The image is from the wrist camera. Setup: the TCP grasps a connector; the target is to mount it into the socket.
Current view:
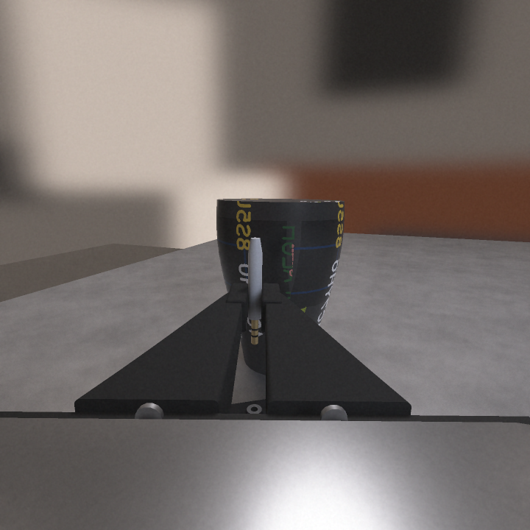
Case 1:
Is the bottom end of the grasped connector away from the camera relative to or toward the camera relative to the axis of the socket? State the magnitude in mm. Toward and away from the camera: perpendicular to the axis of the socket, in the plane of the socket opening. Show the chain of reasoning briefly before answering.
Tip at (254, 343), socket at (254, 409)
Gap along the axis ≈ 37.9 mm
Pushed straight in, it lands at (254, 409)
Its miss has a component of 0.0 px toward the camera
Scale that way ≈ 1.26 px/mm
Offset = 0.0 / 1.26 = 0.0 mm
=> 0.0 mm
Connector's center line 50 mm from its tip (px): (255, 245)
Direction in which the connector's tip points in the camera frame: [-0.01, 0.97, 0.23]
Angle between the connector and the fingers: 90°
